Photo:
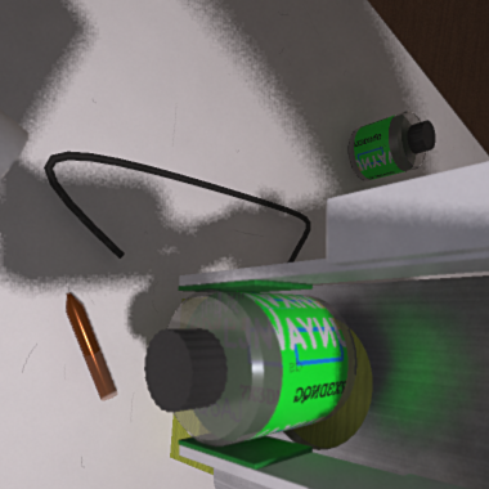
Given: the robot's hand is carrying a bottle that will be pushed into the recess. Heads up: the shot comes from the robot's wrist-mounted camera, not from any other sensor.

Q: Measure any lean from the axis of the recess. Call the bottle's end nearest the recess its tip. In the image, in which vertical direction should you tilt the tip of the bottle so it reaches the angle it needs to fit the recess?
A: Down

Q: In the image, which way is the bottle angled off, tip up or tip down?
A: Tip up

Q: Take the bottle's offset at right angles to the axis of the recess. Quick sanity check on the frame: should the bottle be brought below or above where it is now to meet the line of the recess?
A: Below

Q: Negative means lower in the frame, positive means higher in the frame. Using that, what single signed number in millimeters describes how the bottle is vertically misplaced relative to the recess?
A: +8.1 mm

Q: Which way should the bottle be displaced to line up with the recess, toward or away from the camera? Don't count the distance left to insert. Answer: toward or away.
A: away

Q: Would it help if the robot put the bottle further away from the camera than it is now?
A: Yes

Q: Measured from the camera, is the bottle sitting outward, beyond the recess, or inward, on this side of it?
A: Inward
